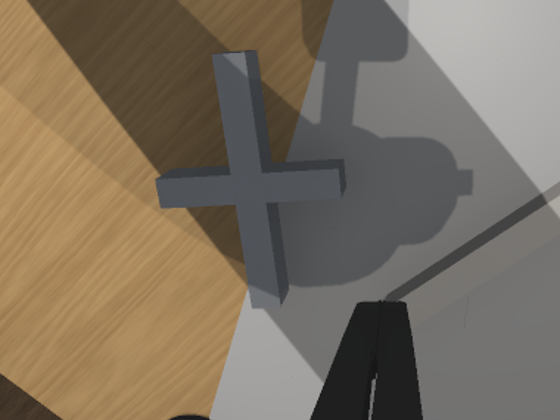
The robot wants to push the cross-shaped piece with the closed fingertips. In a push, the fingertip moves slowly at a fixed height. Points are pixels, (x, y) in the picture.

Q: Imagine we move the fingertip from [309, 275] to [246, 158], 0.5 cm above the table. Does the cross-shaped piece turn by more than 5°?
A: No.
